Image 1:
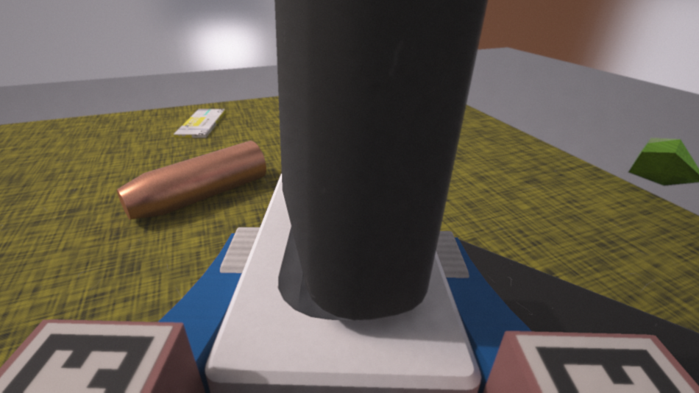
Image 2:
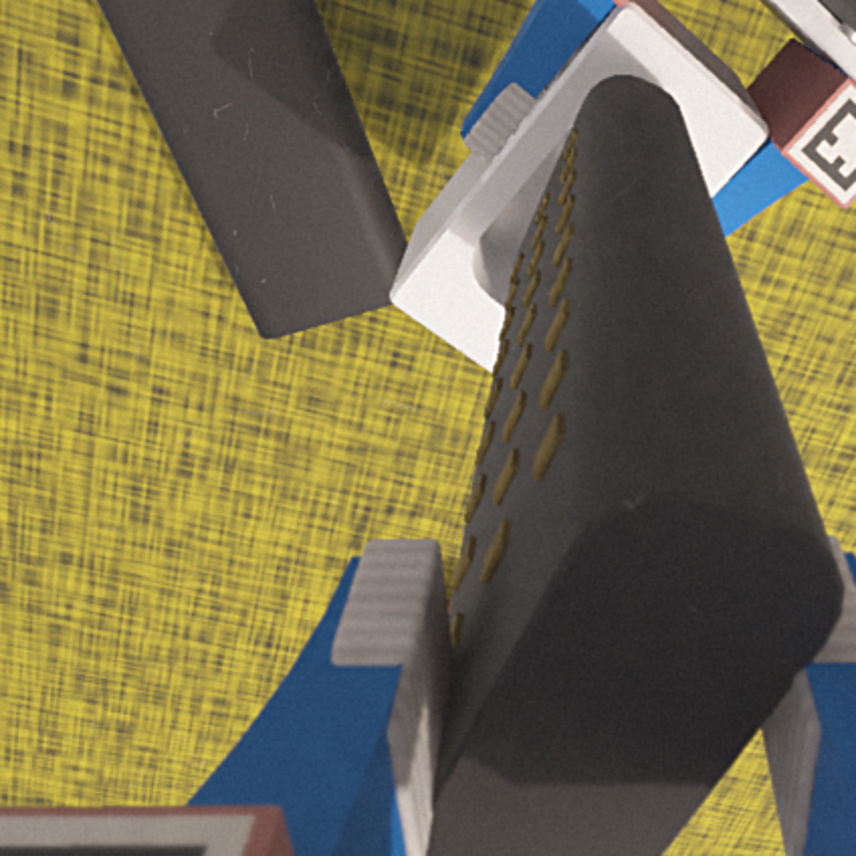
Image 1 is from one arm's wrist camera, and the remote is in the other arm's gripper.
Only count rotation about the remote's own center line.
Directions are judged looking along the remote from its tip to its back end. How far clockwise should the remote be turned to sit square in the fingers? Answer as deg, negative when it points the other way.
25.2
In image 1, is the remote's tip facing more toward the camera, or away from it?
away
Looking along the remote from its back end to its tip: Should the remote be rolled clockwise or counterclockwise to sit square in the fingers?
counterclockwise
